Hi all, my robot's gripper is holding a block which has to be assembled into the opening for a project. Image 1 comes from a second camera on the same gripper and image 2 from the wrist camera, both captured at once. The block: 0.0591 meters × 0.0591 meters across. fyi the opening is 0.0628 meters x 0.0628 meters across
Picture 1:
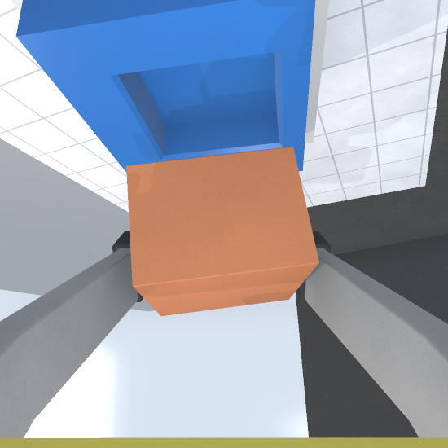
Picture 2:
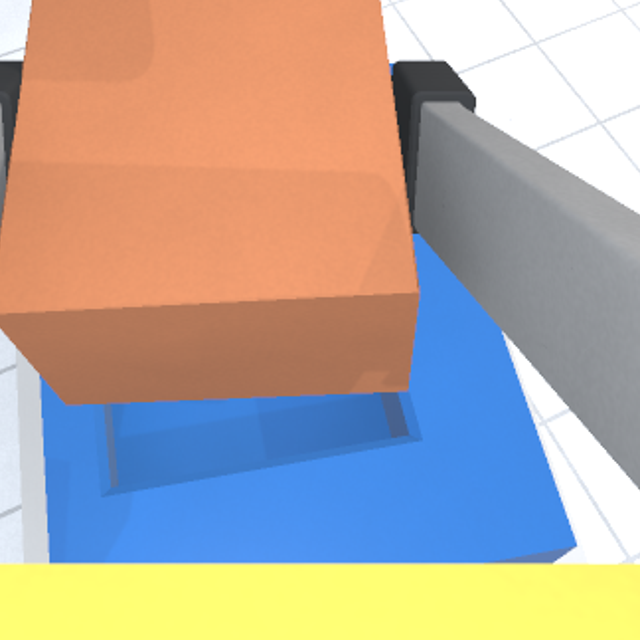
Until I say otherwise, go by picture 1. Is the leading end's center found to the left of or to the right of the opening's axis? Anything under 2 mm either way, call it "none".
none

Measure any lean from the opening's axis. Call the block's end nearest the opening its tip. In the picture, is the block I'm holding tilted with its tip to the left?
Yes

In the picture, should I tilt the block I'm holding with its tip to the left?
No

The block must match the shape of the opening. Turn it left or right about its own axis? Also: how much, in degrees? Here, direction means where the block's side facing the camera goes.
Left, 9.0 degrees

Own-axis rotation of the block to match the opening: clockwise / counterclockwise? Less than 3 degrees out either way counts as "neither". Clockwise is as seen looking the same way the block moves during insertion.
Counterclockwise

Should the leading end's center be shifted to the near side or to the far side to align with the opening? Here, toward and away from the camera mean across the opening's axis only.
Far side

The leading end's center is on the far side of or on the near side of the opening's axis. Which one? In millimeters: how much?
Near side, 1.7 mm
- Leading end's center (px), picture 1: [212, 193]
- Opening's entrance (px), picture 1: [209, 116]
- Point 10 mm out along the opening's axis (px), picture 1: [210, 135]
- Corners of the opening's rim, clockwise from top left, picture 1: [117, 78], [276, 56], [279, 145], [163, 158]
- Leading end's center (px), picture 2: [231, 240]
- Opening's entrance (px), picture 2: [235, 313]
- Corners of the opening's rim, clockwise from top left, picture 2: [85, 212], [339, 172], [410, 432], [109, 485]
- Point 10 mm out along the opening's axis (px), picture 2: [235, 295]
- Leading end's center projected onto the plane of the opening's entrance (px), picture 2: [233, 321]
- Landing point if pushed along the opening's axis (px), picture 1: [210, 114]

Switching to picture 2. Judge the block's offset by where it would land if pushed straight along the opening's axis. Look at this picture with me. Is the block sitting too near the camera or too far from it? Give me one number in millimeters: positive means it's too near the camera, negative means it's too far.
+1.7 mm

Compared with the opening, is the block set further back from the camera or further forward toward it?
Further forward
